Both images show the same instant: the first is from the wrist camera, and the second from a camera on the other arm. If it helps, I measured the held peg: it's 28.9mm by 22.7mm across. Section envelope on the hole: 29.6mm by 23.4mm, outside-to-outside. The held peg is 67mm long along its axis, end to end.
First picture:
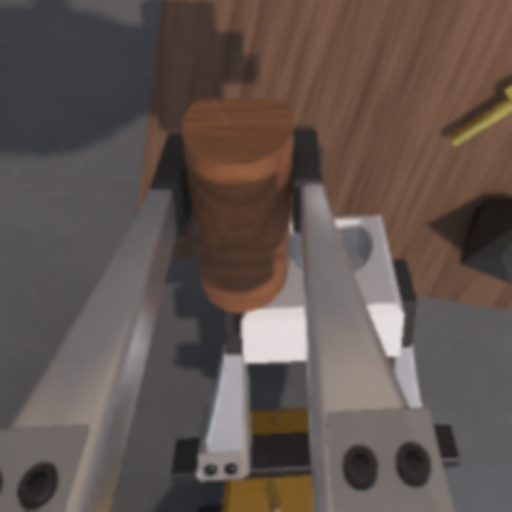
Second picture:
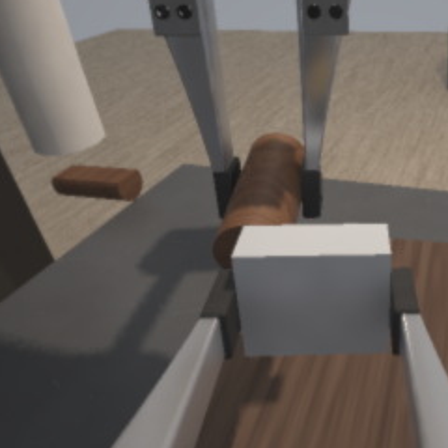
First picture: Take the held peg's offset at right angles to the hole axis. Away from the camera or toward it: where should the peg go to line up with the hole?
Away from it
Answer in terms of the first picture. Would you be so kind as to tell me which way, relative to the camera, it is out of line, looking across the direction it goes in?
Toward the camera
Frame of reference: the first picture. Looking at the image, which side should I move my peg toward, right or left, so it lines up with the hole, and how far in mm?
Right, 28.9 mm
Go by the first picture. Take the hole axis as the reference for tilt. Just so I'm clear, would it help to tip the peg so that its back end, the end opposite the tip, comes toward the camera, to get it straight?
No
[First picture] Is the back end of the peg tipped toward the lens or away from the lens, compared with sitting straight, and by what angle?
Toward the lens, 11°
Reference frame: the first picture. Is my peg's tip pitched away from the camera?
Yes.
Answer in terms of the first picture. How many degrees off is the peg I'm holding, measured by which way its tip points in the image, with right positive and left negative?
-2°
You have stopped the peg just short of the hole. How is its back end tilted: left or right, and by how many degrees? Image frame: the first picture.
Right, 2°
